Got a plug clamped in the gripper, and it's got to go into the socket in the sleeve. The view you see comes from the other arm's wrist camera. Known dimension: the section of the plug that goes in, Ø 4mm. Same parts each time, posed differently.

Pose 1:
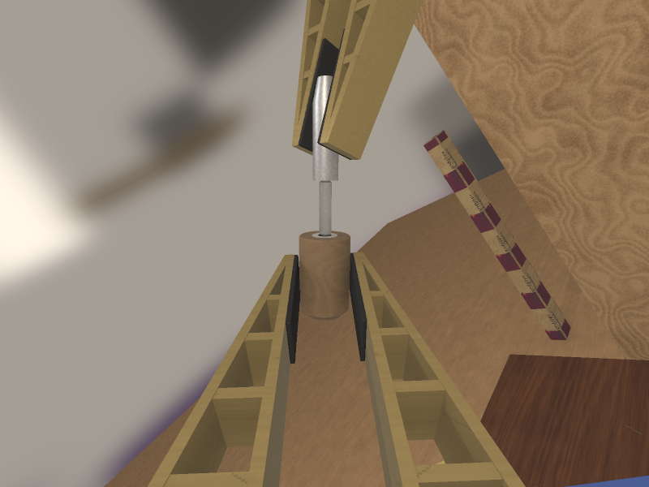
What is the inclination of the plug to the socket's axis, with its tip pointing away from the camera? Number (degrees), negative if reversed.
0
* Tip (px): (325, 234)
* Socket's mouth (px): (324, 235)
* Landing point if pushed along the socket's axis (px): (325, 235)
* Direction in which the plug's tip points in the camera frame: [-0.01, 0.97, 0.22]
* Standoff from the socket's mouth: 0.2 mm

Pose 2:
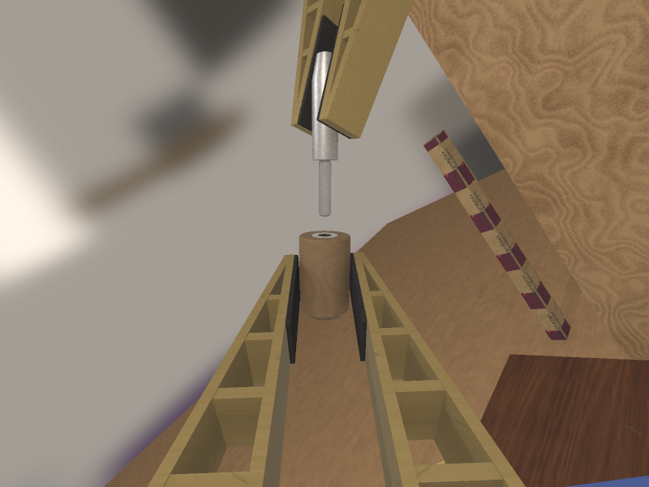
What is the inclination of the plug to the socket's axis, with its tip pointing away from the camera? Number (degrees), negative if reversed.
0
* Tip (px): (324, 216)
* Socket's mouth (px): (324, 235)
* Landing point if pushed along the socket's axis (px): (324, 235)
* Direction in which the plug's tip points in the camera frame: [0.00, 0.97, 0.23]
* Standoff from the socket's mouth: 6.5 mm

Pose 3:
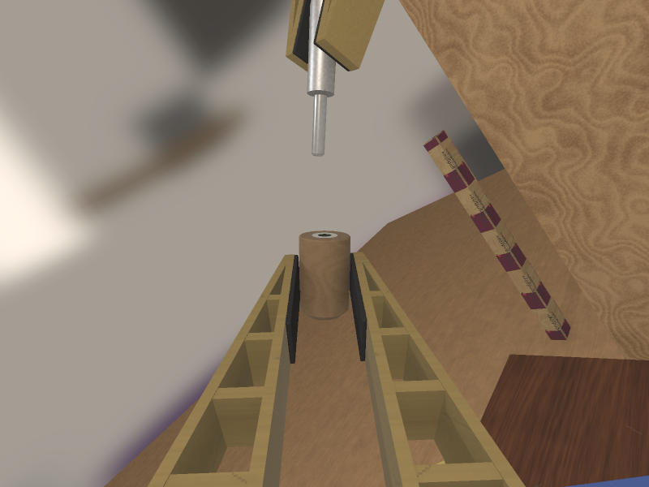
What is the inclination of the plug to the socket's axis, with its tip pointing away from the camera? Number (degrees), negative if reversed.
-1
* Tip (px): (317, 155)
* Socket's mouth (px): (324, 235)
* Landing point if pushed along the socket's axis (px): (318, 236)
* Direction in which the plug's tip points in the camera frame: [-0.05, 0.98, 0.20]
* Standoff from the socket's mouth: 25.7 mm

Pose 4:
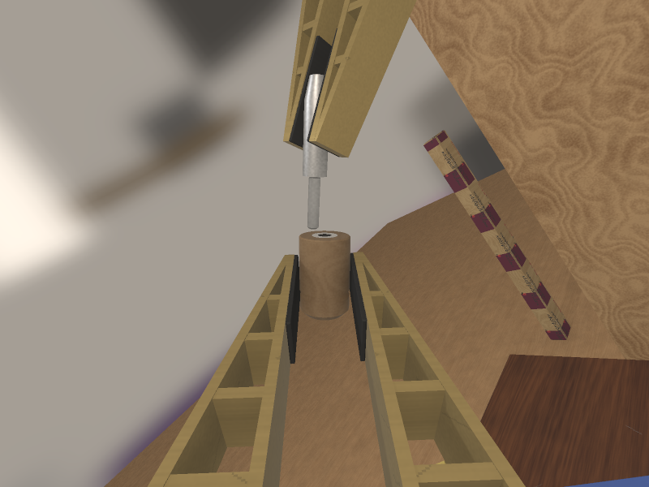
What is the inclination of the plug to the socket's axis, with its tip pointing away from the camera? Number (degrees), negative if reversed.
3
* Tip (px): (312, 228)
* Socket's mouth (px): (324, 235)
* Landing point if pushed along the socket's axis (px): (312, 232)
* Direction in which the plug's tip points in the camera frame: [-0.04, 0.96, 0.27]
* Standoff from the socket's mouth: 1.4 mm
